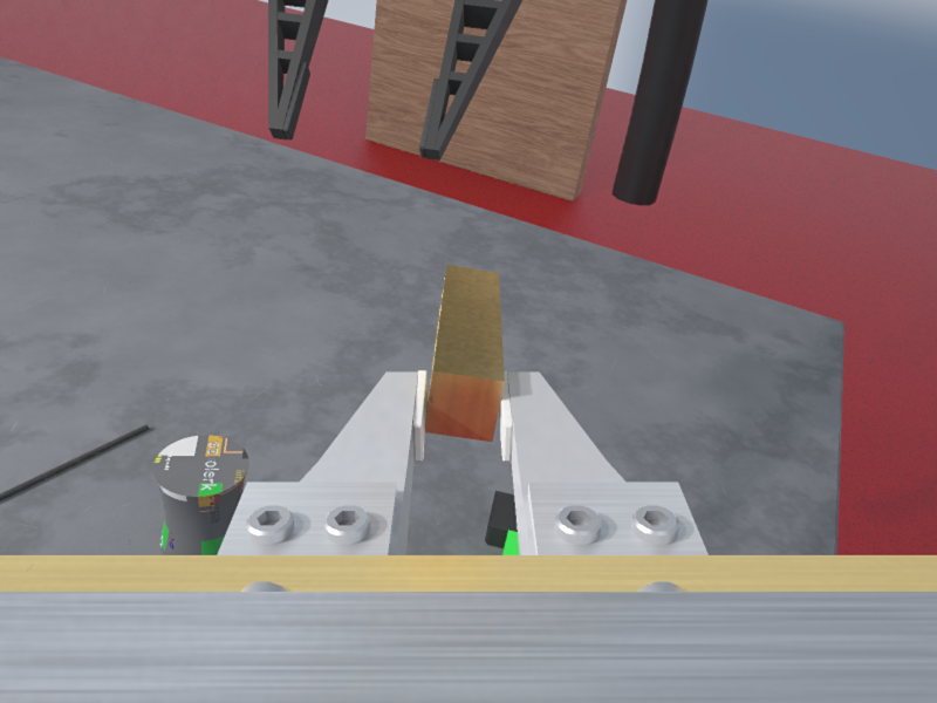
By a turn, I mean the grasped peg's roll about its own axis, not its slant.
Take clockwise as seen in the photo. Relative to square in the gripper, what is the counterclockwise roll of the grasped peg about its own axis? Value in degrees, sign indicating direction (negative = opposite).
-9
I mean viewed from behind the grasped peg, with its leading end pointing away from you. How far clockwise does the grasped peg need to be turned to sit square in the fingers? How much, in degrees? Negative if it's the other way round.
-9
